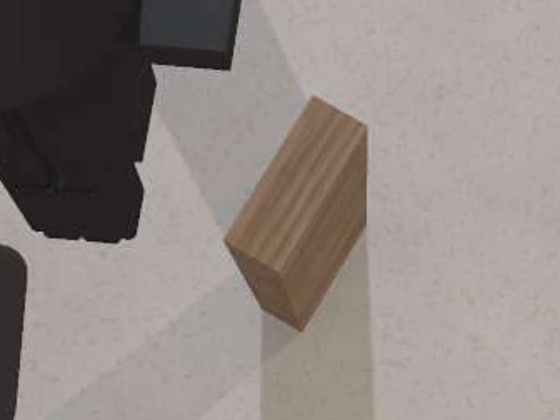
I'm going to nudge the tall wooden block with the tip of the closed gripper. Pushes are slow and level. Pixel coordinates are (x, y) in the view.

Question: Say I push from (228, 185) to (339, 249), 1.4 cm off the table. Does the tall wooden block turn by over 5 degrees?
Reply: Yes.
